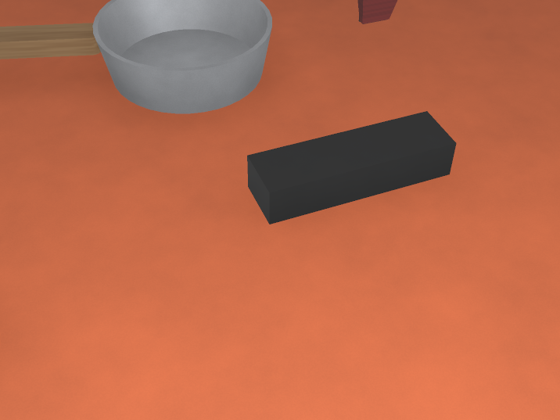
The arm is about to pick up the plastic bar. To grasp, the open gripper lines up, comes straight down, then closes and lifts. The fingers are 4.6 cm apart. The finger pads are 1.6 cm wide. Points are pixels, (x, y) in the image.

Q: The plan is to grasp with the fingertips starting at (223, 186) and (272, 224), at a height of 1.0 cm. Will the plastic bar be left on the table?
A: Yes.
